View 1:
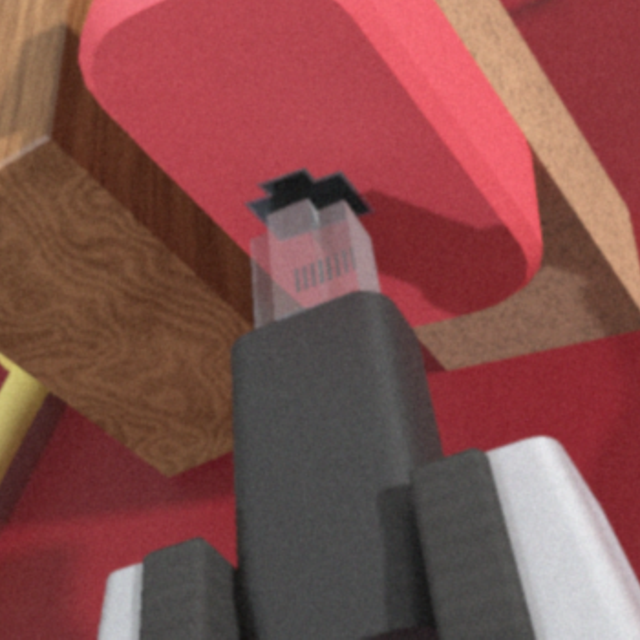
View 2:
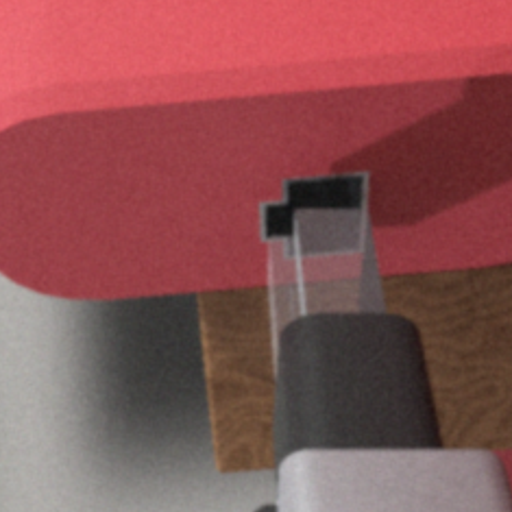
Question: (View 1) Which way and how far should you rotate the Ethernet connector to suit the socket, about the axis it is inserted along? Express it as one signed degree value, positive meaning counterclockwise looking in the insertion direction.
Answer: +4°
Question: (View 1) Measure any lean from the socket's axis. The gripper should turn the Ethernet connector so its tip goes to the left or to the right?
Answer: So the tip goes to the right.
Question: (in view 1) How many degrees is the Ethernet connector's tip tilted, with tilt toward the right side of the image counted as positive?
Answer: -8°
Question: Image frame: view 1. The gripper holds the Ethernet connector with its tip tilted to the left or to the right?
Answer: The tip is tilted to the left.
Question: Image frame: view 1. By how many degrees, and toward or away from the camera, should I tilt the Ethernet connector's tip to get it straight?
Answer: 8 degrees, toward the camera.
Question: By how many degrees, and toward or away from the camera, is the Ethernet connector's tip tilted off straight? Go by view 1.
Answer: 8 degrees, away from the camera.
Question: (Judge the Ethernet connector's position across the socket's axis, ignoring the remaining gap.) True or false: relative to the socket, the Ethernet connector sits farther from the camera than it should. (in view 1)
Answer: False
